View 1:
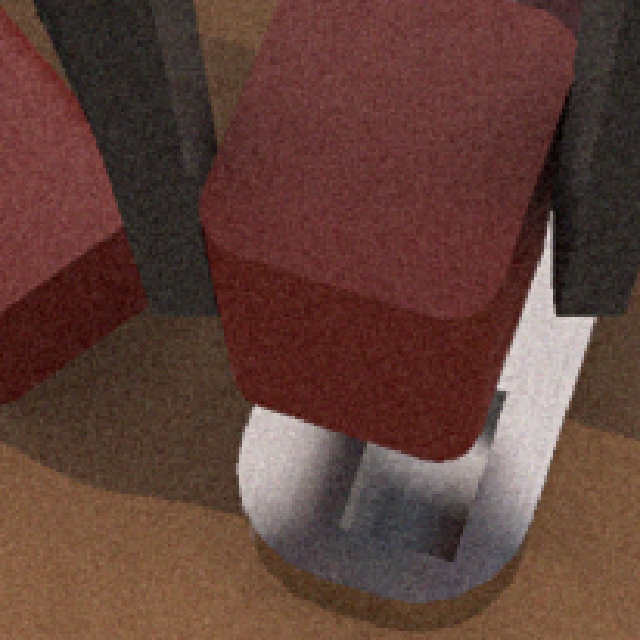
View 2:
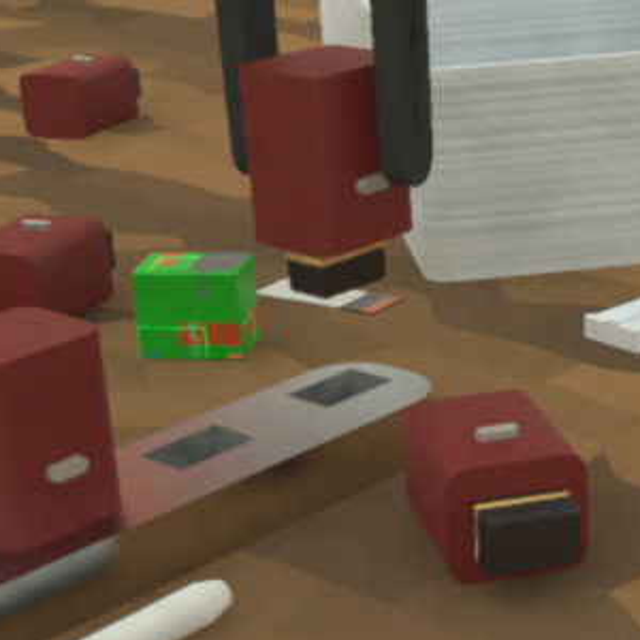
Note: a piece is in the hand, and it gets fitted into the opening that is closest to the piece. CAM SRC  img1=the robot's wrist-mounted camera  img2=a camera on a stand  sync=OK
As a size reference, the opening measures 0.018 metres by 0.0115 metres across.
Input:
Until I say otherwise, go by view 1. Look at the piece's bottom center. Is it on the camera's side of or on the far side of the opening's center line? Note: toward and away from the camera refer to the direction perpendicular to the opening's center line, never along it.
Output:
far side
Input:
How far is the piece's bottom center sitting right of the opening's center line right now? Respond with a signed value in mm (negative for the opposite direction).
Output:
-3
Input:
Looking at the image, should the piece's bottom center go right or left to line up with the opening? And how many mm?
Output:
3 mm right
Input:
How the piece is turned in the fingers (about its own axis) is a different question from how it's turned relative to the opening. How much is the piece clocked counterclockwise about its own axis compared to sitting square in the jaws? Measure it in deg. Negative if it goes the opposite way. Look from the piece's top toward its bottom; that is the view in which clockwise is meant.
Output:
-18.8
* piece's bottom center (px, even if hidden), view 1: (390, 343)
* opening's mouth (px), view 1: (424, 458)
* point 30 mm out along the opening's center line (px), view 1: (430, 350)
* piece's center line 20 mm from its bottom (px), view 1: (390, 253)
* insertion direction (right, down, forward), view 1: [0.00, 0.32, 0.95]
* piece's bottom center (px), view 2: (338, 284)
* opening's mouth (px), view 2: (340, 387)
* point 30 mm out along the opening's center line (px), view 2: (328, 237)
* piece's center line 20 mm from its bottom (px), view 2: (330, 179)
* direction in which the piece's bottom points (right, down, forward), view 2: [0.04, 0.91, 0.42]
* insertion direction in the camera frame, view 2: [0.04, 0.91, 0.42]
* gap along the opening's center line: 22 mm
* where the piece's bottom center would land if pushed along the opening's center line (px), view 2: (347, 395)
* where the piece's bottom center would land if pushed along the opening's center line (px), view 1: (390, 424)
